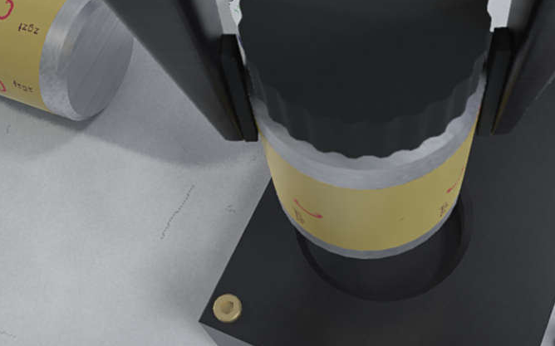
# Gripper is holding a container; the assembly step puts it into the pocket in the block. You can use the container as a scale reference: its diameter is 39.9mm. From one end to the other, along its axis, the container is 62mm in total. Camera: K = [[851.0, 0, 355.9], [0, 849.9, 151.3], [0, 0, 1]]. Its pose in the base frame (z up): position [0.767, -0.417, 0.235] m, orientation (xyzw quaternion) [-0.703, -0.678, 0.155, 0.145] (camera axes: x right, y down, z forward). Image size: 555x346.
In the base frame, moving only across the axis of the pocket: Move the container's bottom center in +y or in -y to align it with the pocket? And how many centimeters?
+y, 0.4 cm
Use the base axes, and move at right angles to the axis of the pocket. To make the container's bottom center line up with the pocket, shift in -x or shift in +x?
-x
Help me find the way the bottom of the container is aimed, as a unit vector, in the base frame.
[0.00, 0.00, -1.00]
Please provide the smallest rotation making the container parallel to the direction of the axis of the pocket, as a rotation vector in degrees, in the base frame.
[0, 0, 0]
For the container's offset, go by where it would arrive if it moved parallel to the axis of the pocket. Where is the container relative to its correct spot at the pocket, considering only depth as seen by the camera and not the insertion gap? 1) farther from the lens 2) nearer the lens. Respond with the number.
2
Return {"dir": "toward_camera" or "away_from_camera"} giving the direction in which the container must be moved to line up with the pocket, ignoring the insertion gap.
{"dir": "away_from_camera"}
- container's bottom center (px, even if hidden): (367, 172)
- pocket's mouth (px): (383, 213)
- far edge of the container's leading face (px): (368, 99)
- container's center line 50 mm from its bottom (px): (365, 51)
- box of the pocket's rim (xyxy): [301, 139, 465, 293]
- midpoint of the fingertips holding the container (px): (367, 129)
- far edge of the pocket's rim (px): (383, 139)
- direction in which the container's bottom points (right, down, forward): [0.02, 0.41, 0.91]
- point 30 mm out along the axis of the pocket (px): (384, 166)
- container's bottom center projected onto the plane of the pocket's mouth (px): (369, 225)
